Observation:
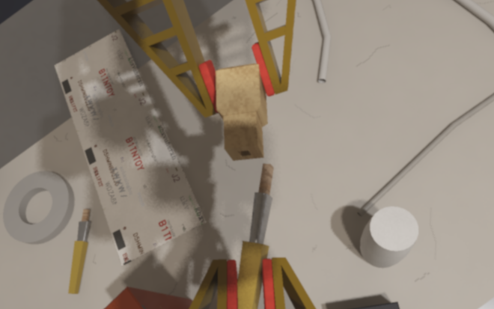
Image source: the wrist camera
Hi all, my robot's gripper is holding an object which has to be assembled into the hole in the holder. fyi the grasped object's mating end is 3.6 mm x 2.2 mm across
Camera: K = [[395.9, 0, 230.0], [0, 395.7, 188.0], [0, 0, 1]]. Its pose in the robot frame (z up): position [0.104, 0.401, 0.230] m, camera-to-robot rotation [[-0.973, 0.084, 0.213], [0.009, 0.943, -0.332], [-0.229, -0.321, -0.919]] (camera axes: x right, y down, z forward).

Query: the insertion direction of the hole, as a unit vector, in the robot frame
[0.00, -1.00, 0.09]

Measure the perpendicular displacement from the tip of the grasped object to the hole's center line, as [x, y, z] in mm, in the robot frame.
[5.9, 0.3, 3.5]

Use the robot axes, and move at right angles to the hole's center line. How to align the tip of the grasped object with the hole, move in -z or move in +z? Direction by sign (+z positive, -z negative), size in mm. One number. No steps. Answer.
4
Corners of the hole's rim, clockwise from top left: x=238, y=151, x=248, y=150, x=251, y=155, x=241, y=156

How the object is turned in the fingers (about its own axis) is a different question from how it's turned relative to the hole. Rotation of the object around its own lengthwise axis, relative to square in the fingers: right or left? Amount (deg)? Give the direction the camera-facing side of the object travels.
Hard to tell from this view: probably between 40° left and 3° left. I'd look again from closer, or from another side.
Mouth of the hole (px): x=244, y=153
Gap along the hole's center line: 3 mm
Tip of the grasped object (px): x=268, y=165
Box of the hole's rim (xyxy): [238, 150, 251, 156]

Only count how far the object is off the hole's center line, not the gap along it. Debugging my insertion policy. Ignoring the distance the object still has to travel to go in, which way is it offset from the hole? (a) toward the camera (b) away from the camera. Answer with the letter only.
b

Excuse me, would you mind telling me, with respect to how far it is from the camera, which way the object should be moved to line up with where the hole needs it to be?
Nearer the camera

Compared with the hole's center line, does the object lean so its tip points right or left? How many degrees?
Right, 12°
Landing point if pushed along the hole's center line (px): x=267, y=155

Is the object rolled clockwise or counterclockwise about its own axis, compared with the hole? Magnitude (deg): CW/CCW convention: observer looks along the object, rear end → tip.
Can't tell exactly from this view: somewhere between 6° clockwise and 30° counterclockwise. I'd look again from closer, or from another side.
